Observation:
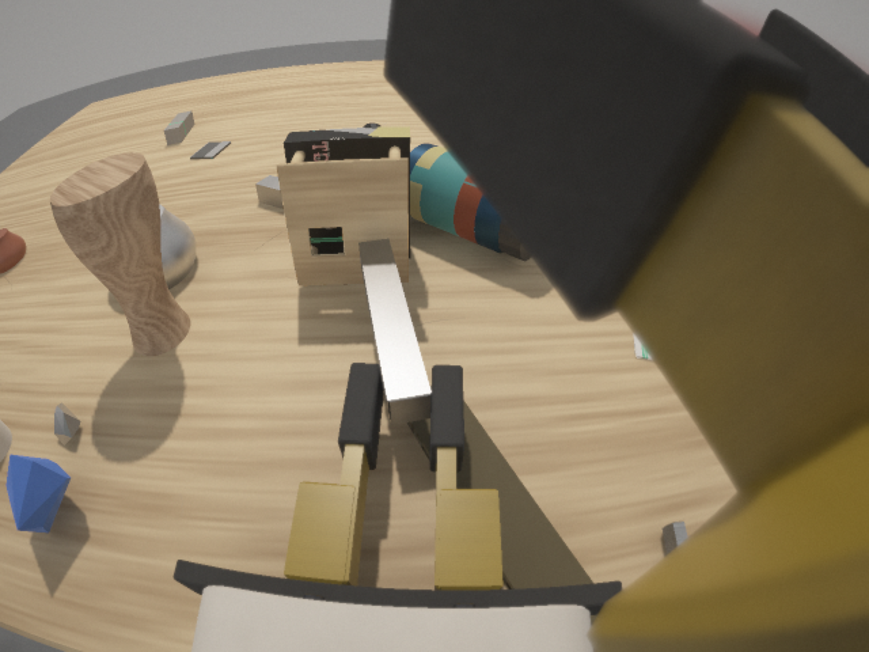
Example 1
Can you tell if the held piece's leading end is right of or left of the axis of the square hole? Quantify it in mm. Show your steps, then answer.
Tip at [374, 252], square hole at [326, 242]
Gap along the axis ≈ 2.5 mm
Pushed straight in, it lands at [374, 249]
Its miss has a component of 48.8 px right
Scale that way ≈ 2.23 px/mm
Offset = 48.8 / 2.23 = 21.9 mm
Answer: Right, 21.9 mm
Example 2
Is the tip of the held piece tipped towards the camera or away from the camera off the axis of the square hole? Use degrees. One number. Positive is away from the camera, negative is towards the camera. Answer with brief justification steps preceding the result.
Tip at [374, 252]
50 mm back along its center line: [391, 330]
If it were straight, that would be at [370, 332]
The difference has a component of 3.8 px towards the camera
At about 1.96 px/mm, that's 3.8 / 1.96 = 1.9 mm
Its rear end leans asin(1.9 / 50) = 2° that way, so its tip points away from the camera
Answer: +2
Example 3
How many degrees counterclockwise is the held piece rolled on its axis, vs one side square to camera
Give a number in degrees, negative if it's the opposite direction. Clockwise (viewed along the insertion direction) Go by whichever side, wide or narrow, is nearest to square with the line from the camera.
-6
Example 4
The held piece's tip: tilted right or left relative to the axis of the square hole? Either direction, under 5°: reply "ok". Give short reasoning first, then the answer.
Tip at [374, 252]
50 mm back along its center line: [391, 330]
If it were straight, that would be at [370, 332]
The difference has a component of 20.8 px right
At about 2.74 px/mm, that's 20.8 / 2.74 = 7.6 mm
Its rear end leans asin(7.6 / 50) = 9° that way, so its tip points left
Answer: Left
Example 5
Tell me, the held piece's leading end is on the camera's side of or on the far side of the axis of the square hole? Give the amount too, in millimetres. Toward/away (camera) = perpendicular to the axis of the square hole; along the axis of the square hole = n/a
Far side, 0.5 mm
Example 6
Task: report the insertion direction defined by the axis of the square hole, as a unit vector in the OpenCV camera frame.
[-0.07, -0.70, 0.71]
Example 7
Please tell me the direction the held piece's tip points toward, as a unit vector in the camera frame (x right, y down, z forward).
[-0.22, -0.68, 0.70]
